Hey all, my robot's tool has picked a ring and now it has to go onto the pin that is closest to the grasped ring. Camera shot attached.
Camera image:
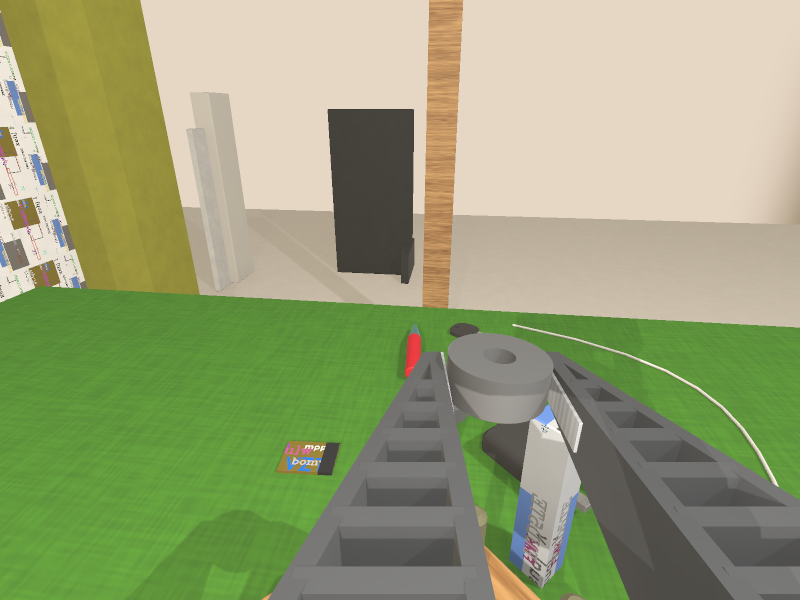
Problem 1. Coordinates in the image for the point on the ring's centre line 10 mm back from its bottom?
[498, 360]
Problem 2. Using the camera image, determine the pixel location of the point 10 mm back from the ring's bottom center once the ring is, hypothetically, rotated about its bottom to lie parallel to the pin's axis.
[497, 361]
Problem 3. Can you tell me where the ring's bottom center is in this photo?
[493, 393]
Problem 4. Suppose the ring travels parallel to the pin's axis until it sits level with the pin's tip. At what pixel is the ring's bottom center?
[482, 503]
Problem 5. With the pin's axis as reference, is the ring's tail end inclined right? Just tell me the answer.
yes
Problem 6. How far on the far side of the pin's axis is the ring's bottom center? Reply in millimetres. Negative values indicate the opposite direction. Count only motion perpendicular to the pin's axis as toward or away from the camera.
3
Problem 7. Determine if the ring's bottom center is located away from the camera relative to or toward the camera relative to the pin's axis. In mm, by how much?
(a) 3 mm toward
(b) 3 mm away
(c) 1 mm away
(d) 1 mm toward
b
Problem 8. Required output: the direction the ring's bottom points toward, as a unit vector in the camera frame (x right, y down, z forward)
[-0.05, 0.93, 0.37]
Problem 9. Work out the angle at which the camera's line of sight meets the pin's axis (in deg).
41
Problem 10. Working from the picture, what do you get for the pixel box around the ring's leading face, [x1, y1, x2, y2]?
[444, 367, 545, 424]
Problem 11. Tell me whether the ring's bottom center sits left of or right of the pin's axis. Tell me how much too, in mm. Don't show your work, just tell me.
2 mm right
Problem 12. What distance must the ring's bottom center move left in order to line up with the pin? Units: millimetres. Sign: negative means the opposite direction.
2
